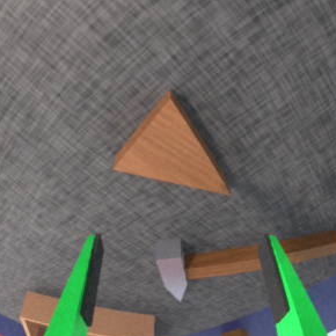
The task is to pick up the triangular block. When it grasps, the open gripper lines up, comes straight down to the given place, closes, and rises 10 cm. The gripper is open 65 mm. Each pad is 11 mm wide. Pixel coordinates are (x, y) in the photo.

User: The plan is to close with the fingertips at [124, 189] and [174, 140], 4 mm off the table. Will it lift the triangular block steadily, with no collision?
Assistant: No
